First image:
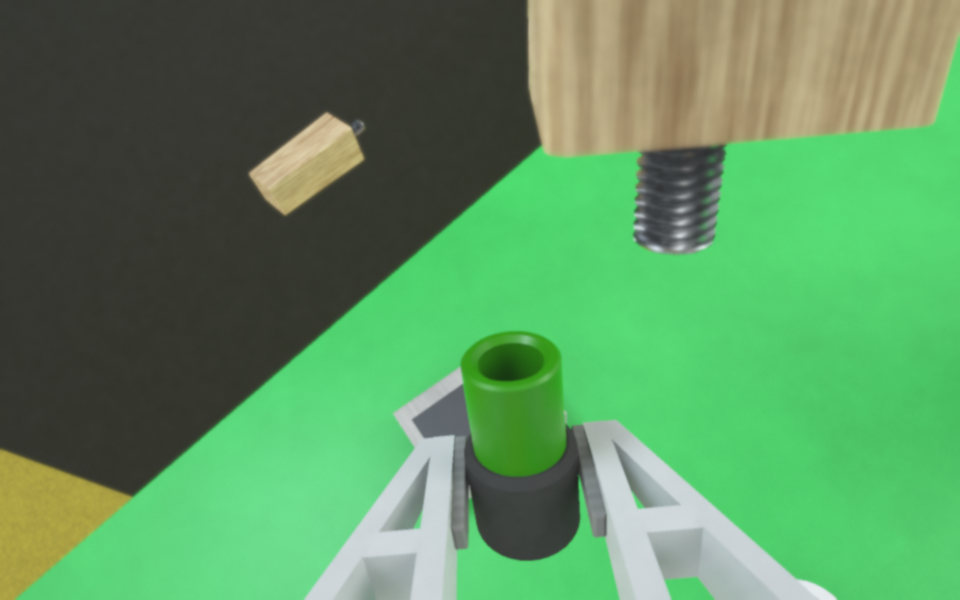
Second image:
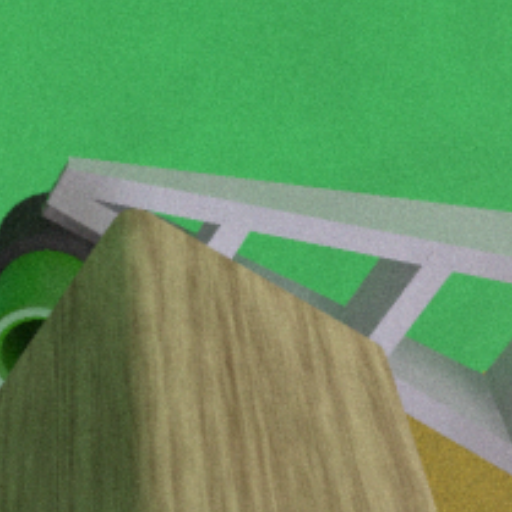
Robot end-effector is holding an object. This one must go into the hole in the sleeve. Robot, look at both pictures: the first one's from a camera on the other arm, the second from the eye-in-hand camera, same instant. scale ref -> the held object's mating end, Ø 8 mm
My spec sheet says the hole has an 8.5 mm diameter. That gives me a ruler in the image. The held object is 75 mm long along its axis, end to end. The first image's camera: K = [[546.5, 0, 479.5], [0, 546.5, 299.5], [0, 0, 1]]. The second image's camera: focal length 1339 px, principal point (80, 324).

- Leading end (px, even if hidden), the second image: (168, 327)
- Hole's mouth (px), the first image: (510, 356)
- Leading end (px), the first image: (672, 239)
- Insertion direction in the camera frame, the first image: [0.12, 0.87, 0.48]
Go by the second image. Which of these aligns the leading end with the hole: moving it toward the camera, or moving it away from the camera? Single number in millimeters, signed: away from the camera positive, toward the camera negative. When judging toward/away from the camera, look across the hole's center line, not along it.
13.4
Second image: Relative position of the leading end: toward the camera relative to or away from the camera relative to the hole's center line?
Toward
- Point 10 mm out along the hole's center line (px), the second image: (30, 403)
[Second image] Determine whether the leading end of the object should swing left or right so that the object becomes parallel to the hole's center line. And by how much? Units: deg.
Right, 2 degrees
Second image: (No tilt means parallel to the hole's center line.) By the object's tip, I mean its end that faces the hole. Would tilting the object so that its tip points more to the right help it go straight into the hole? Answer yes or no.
yes
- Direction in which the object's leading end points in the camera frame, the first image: [0.10, 0.85, 0.51]
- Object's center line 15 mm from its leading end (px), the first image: (687, 81)
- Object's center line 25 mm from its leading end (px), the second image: (183, 475)
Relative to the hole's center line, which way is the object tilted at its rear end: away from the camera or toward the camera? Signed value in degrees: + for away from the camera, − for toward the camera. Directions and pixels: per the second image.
0
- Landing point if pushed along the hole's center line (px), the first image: (665, 370)
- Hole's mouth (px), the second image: (38, 357)
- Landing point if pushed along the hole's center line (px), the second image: (167, 254)
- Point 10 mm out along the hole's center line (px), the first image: (502, 286)
